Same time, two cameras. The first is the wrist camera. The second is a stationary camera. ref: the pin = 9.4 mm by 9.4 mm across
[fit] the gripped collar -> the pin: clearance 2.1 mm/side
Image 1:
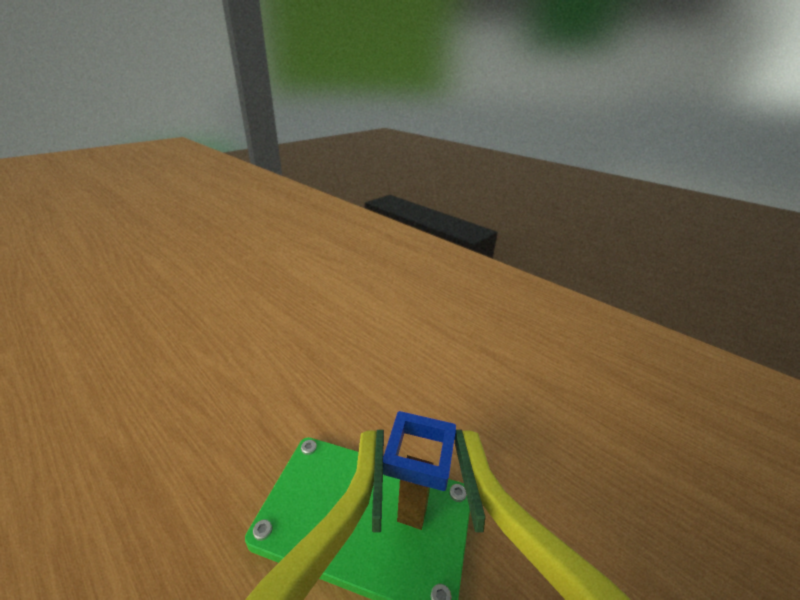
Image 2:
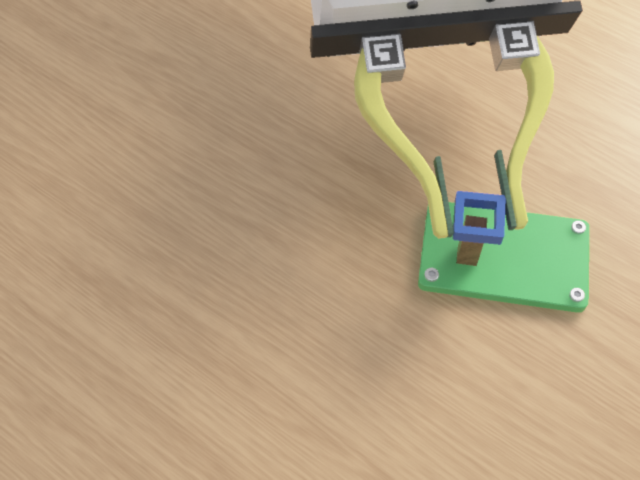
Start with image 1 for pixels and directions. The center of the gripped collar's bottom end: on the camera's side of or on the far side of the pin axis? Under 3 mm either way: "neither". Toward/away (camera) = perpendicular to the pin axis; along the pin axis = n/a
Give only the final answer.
neither
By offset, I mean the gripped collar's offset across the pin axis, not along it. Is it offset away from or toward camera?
Away
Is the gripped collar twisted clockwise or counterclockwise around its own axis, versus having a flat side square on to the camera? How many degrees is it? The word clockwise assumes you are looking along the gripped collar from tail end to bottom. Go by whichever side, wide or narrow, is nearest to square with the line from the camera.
6° clockwise
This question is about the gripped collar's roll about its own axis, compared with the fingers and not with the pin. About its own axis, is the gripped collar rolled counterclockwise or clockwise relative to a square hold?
Clockwise
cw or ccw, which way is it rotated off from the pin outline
ccw
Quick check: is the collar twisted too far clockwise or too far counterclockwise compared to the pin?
counterclockwise
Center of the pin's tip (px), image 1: (417, 470)
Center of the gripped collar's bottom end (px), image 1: (419, 454)
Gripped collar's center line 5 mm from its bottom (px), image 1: (420, 445)
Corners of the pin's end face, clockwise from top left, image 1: (407, 454), (433, 462), (427, 487), (399, 479)
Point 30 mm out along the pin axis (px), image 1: (423, 411)
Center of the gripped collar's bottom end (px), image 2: (477, 221)
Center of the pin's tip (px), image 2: (475, 225)
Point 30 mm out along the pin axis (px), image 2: (486, 187)
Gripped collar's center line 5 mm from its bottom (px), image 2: (479, 215)
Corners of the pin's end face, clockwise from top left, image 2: (465, 214), (487, 217), (486, 236), (464, 233)
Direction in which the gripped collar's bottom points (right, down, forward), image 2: [0.02, 0.49, 0.87]
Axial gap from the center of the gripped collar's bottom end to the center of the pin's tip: 6.2 mm
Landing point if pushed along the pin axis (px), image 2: (475, 229)
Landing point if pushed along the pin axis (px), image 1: (418, 465)
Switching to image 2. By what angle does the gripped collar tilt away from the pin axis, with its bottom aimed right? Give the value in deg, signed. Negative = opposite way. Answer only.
0
